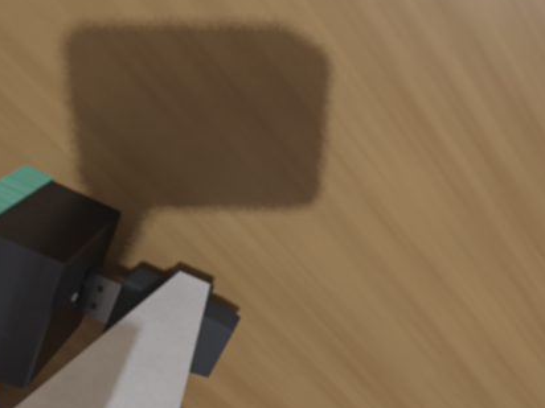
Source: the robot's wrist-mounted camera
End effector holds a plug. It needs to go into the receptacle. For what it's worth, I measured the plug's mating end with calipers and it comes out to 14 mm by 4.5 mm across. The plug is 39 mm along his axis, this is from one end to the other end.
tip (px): (85,285)
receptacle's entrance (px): (85,284)
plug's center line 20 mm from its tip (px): (159,318)
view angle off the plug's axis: 77°
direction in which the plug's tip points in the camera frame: [-0.87, -0.46, -0.19]

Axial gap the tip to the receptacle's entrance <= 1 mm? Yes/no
yes
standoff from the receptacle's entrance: 0.3 mm
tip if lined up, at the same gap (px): (86,285)
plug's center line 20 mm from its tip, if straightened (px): (160,316)
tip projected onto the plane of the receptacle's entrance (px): (84,284)

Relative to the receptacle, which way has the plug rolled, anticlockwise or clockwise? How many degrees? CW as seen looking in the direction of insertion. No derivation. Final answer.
0°

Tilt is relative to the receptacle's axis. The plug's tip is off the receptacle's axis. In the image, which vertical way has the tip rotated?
Up
